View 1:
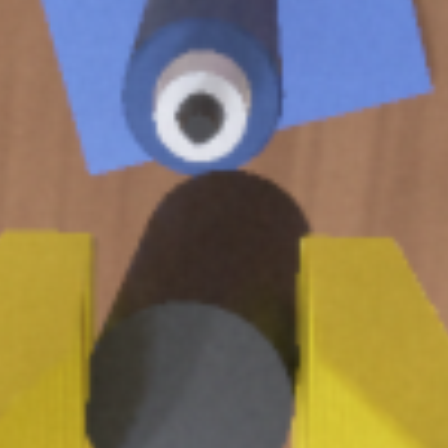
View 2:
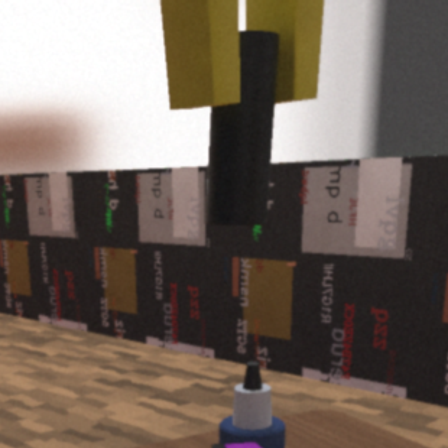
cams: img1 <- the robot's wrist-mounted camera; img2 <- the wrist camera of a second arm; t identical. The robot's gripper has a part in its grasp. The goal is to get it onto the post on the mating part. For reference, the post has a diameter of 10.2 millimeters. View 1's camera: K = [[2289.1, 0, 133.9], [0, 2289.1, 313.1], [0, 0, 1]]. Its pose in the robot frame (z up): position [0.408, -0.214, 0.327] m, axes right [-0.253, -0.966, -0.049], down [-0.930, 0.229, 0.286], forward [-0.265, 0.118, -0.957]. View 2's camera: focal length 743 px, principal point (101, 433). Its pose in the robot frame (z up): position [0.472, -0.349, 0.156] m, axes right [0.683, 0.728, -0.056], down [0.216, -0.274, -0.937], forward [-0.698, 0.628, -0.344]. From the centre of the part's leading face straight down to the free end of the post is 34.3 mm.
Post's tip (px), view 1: (199, 130)
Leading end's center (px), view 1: (228, 252)
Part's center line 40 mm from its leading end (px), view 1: (185, 404)
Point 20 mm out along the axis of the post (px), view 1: (194, 176)
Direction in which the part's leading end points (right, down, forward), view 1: [0.11, -0.28, 0.95]
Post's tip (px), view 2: (253, 363)
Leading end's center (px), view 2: (235, 224)
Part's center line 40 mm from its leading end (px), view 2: (246, 37)
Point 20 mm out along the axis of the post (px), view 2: (254, 284)
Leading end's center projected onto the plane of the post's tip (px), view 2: (234, 363)
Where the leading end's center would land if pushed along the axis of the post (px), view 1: (232, 161)
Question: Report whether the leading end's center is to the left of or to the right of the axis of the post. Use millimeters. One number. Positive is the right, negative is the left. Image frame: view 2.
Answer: -4.5
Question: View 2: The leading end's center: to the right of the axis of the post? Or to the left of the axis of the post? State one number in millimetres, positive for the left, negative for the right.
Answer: +4.5
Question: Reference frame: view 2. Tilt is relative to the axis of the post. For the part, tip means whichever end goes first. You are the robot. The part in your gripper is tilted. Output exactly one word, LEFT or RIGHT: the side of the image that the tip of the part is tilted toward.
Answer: LEFT
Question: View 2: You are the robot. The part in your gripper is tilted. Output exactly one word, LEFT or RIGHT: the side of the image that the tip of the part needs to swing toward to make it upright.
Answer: RIGHT
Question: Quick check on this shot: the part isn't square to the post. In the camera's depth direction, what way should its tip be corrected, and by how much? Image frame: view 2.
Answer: Away from the camera, 2°
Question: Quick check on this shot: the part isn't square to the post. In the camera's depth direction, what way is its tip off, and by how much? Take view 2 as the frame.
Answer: Toward the camera, 2°
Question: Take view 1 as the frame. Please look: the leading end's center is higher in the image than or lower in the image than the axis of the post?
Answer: Lower
